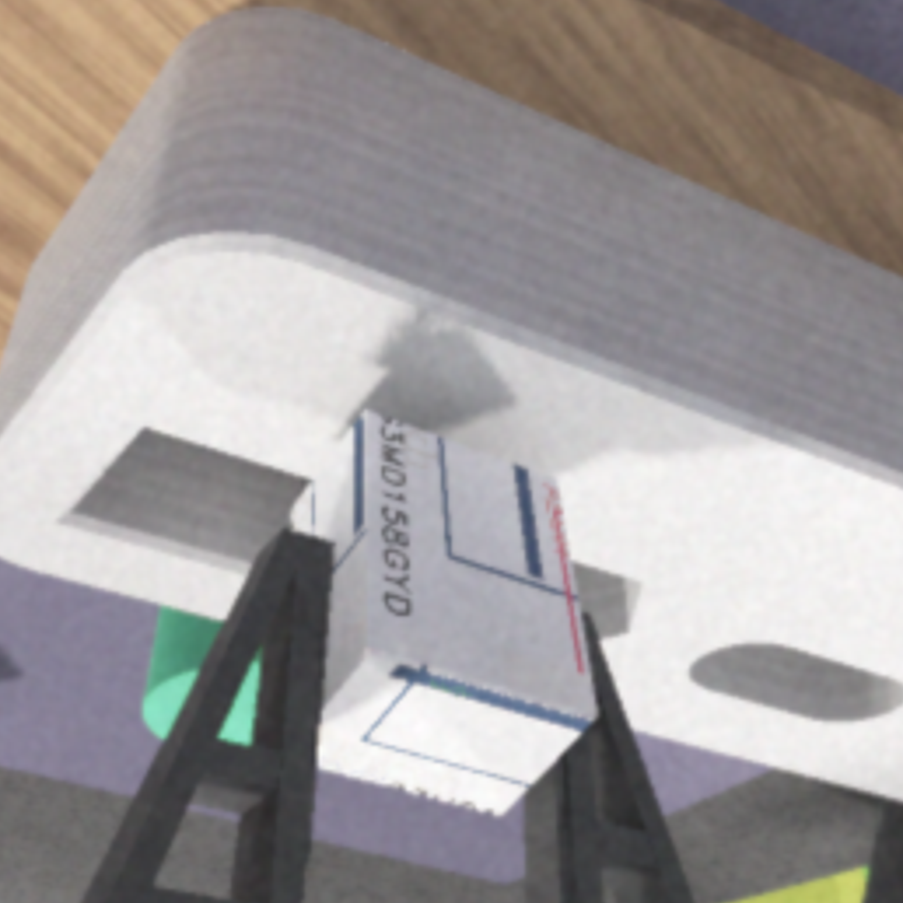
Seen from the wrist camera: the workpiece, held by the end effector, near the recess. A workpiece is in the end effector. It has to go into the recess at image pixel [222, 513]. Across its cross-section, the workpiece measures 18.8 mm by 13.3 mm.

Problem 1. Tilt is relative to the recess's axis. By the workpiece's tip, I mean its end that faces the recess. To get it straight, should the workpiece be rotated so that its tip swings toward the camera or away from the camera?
Toward the camera
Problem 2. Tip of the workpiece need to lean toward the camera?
Yes
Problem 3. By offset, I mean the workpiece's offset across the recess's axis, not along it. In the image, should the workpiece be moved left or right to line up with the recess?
Left
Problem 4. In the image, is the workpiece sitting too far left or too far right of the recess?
Right
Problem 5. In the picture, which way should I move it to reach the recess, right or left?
left
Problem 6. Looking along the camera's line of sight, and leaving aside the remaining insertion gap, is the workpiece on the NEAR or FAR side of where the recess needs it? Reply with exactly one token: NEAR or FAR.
NEAR
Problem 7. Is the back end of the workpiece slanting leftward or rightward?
It slants rightward.
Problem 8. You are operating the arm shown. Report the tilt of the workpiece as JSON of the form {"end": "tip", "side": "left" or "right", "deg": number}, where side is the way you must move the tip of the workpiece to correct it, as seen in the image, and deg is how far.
{"end": "tip", "side": "right", "deg": 3}
